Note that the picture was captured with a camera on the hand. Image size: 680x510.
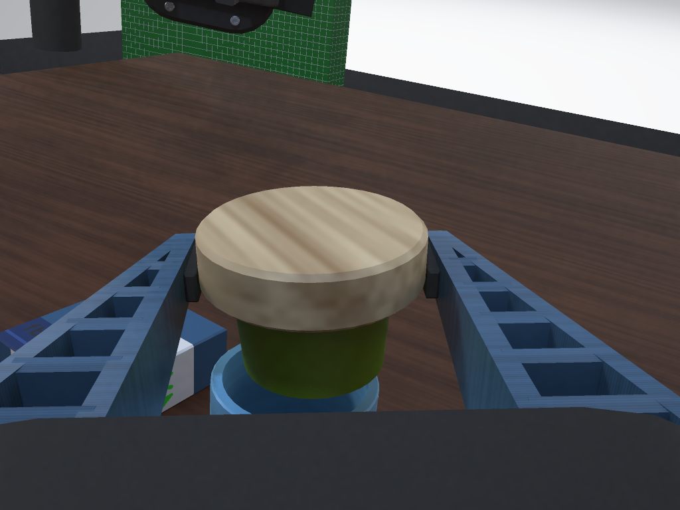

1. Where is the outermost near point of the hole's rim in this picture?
(291, 423)
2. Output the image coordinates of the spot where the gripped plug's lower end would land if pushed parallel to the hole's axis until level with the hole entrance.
(310, 391)
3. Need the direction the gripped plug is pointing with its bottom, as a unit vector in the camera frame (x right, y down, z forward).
[-0.01, 0.90, 0.43]
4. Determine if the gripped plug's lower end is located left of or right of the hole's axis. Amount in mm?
right, 3.3 mm
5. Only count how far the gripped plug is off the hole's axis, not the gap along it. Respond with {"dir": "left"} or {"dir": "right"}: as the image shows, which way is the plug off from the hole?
{"dir": "right"}
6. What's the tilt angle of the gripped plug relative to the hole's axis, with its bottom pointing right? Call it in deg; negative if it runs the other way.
5
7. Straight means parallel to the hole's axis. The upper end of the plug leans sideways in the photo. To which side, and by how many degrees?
Left, 5°
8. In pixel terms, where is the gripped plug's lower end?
(313, 355)
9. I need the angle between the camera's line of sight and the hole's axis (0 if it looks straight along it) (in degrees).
55°
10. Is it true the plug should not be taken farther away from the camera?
No
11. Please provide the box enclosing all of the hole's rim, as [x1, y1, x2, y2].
[222, 338, 368, 424]
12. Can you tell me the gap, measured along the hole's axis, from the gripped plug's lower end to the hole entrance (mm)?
8.8 mm
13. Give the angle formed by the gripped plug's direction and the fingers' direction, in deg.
90°
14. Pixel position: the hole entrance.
(295, 377)
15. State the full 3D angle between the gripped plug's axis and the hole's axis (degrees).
5°
